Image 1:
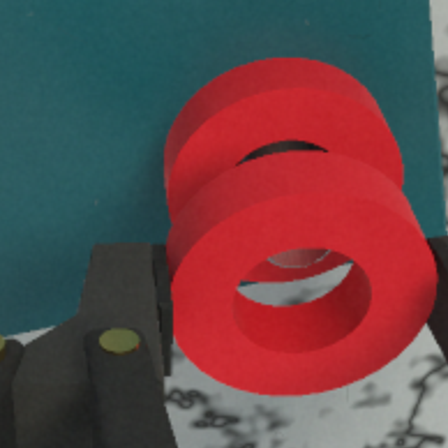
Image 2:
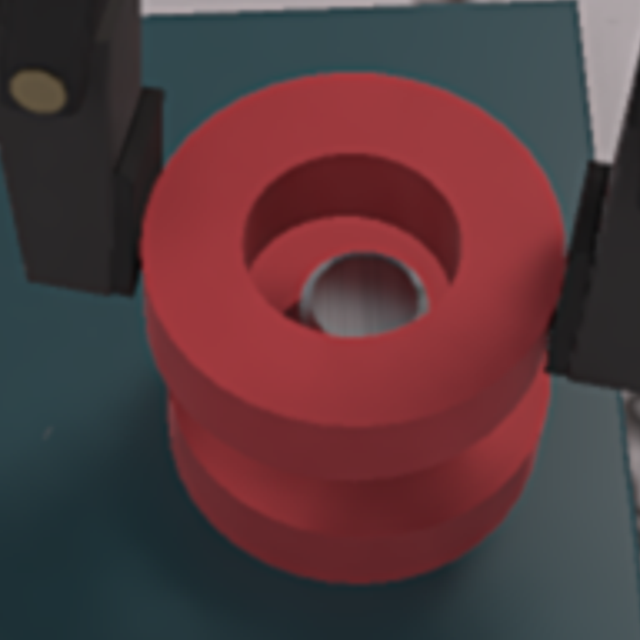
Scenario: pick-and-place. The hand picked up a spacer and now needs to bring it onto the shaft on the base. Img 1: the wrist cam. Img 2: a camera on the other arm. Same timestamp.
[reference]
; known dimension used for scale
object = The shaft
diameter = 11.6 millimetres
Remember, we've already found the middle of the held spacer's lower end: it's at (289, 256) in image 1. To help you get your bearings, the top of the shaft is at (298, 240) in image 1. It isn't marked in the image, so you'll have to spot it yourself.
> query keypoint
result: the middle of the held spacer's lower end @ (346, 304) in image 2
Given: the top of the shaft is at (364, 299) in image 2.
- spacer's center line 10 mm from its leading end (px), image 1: (301, 302)
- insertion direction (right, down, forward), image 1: [-0.02, -0.58, 0.81]
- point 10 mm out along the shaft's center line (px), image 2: (371, 238)
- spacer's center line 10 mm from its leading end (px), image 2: (351, 243)
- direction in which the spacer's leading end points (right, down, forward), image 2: [0.09, 0.45, 0.89]
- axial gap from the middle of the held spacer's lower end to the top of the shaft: 1.4 mm
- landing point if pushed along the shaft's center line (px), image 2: (345, 312)
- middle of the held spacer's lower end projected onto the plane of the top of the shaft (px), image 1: (287, 250)
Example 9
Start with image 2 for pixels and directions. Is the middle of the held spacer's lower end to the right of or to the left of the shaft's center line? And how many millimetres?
left, 1.6 mm
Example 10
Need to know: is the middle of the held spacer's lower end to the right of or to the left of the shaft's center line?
left
